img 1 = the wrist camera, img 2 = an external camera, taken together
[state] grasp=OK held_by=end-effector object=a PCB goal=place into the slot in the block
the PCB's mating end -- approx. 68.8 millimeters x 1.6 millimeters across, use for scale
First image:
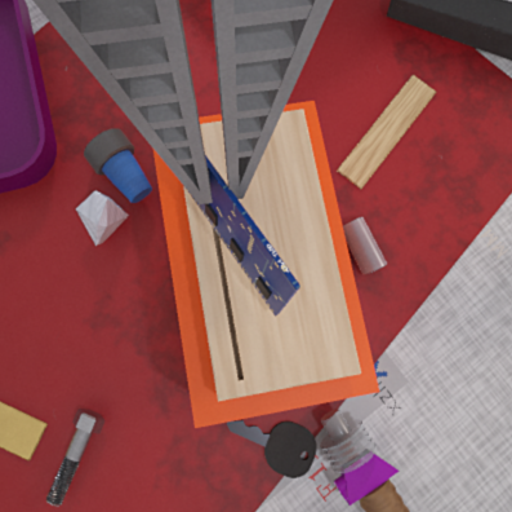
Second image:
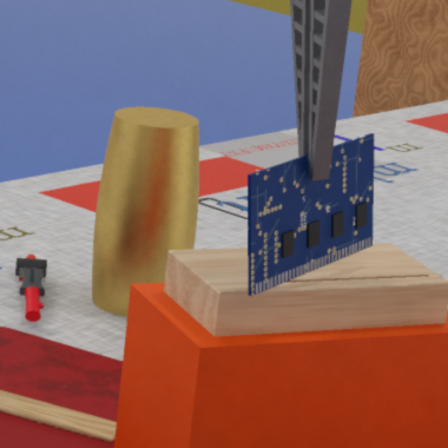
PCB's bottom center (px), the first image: x=217, y=230
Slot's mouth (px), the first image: x=223, y=275
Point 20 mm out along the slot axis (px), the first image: x=225, y=268
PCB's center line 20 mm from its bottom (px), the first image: x=217, y=209
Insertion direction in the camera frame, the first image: [-0.05, 0.22, 0.98]
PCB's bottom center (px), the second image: x=312, y=269
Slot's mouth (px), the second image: x=348, y=278
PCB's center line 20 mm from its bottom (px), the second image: x=313, y=217
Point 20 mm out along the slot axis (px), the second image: x=355, y=227
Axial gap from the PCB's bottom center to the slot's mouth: 4 mm
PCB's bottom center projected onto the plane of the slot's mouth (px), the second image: x=311, y=279
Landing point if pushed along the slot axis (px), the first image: x=217, y=232
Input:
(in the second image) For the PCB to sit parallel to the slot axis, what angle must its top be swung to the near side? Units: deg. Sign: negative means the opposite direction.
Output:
-3
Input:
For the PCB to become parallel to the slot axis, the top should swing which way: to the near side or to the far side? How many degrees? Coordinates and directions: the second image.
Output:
Far side, 3°
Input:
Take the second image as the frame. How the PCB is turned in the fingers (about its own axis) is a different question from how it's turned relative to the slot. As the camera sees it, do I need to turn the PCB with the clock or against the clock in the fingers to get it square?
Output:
with
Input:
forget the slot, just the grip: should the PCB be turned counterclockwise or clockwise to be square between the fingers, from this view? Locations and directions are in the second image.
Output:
clockwise
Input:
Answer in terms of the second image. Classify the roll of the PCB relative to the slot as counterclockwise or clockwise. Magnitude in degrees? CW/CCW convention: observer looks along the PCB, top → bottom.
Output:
Counterclockwise, 24°
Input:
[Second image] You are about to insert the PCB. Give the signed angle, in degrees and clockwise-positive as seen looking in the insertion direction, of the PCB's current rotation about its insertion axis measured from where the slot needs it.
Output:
-24°
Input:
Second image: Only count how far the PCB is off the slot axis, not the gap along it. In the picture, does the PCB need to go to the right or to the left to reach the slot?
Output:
It needs to go to the right.
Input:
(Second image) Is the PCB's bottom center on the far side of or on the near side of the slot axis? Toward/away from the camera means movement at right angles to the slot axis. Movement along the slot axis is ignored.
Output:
Near side
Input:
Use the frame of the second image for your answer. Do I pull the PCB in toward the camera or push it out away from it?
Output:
Push it out away from the camera, 7 mm.
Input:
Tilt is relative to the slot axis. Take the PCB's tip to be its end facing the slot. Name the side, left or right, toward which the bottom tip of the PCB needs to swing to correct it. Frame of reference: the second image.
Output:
left
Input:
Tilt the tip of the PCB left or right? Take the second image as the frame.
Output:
Left
